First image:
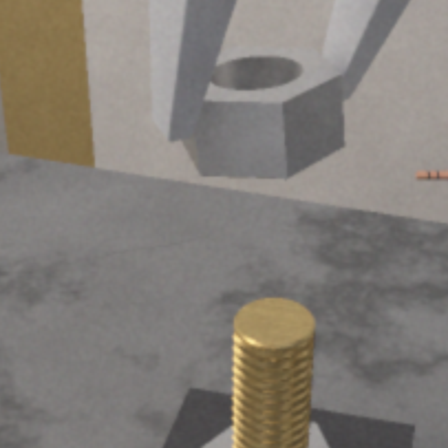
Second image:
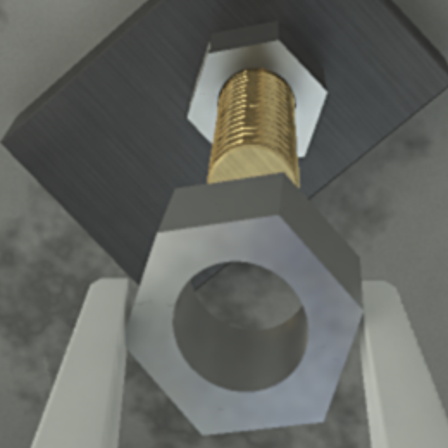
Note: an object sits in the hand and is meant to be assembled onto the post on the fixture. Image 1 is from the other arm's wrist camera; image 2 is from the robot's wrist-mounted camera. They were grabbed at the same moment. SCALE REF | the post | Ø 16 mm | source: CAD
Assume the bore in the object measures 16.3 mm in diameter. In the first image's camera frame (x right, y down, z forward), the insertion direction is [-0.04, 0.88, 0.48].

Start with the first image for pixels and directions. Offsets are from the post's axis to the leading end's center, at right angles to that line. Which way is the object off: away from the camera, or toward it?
away
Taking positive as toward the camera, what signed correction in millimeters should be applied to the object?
+4.8 mm
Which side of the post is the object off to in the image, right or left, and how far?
Left, 3.2 mm
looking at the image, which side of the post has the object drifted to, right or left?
left
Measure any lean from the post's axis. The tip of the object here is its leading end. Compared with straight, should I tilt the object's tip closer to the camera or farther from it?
Farther from the camera.
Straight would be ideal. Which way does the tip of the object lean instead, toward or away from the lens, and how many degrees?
Toward the lens, 2°
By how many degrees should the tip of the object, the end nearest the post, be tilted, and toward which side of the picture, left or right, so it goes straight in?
5° to the left
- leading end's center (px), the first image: (261,145)
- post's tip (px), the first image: (274,320)
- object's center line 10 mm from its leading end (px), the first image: (257,92)
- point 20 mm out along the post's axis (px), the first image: (277,230)
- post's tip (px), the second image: (253,188)
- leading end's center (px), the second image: (249,271)
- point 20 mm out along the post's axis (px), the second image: (250,251)
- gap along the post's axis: 34.6 mm
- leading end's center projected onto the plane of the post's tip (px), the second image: (254,156)
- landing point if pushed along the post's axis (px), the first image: (258,305)
